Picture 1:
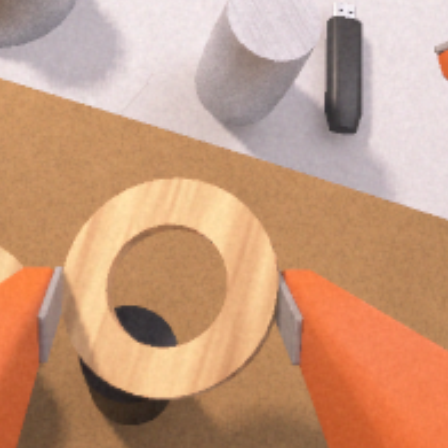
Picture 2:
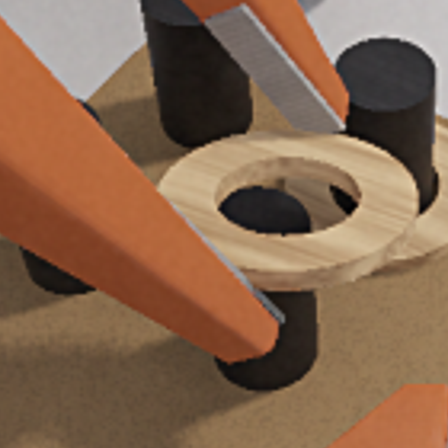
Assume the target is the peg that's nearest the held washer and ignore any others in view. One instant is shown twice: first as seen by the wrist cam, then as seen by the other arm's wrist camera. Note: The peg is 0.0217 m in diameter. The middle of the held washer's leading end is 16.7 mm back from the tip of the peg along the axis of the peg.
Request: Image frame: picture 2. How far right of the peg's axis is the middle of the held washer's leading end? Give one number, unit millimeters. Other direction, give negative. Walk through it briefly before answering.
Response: Leading end at [288, 215], peg at [253, 229]
Gap along the axis ≈ 16.7 mm
Pushed straight on, it lands at [293, 274]
Its miss has a component of 35.3 px right
Scale that way ≈ 5.5 px/mm
Offset = 35.3 / 5.5 = 6.4 mm
So: 6.4
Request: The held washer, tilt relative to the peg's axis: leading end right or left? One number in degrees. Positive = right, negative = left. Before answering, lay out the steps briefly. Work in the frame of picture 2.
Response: Leading end at [288, 215]
10 mm back along its center line: [287, 165]
If it were straight, that would be at [285, 176]
The difference has a component of 3.0 px right
At about 6.01 px/mm, that's 3.0 / 6.01 = 0.5 mm
Its tail end leans asin(0.5 / 10) = 3° that way, so its leading end points left
So: -3
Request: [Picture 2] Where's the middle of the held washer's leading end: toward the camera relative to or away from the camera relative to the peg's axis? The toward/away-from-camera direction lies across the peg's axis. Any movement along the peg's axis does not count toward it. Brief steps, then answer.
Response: Leading end at [288, 215], peg at [253, 229]
Gap along the axis ≈ 16.7 mm
Pushed straight on, it lands at [293, 274]
Its miss has a component of 48.0 px toward the camera
Scale that way ≈ 4.24 px/mm
Offset = 48.0 / 4.24 = 11.3 mm
So: toward
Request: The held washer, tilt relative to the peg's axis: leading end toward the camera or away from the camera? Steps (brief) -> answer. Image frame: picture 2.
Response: If it were straight, the held washer would be seen about 40° from end-on
It's seen about 56° from end-on
Its tail end leans 56 - 40 = 16° away from the camera, so its leading end points toward the camera
So: toward
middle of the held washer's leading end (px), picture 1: [171, 289]
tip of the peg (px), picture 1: [128, 353]
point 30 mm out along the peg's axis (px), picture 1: [125, 320]
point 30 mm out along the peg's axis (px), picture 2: [241, 117]
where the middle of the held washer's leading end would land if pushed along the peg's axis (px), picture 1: [169, 310]
